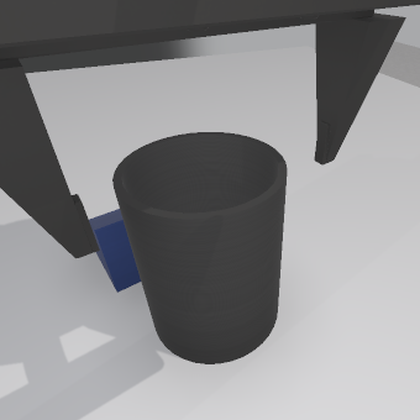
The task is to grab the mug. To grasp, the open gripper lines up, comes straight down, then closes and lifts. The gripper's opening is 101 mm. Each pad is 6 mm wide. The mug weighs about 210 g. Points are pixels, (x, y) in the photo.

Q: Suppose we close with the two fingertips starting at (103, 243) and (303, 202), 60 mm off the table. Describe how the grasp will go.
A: It's held firmly, and lifts cleanly.
